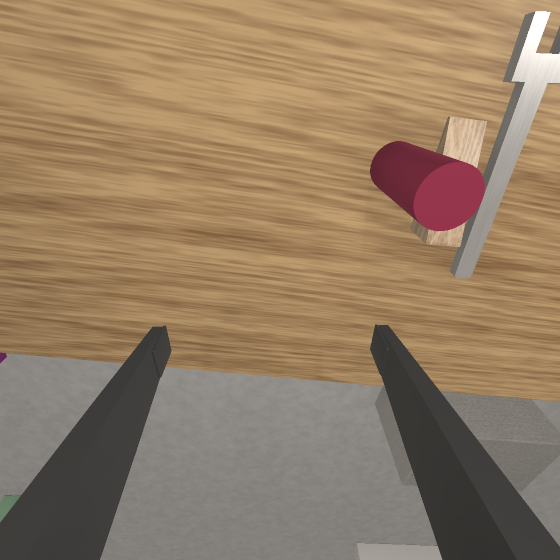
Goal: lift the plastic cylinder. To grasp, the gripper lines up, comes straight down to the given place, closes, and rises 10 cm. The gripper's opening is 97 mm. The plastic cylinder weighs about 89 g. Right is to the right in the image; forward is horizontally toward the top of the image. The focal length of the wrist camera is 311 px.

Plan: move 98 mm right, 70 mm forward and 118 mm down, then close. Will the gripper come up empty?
No.

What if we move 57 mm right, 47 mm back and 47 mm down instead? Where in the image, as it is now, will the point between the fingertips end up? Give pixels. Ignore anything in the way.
(355, 342)

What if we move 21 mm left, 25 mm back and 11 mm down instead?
(234, 359)

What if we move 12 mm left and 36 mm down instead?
(250, 296)
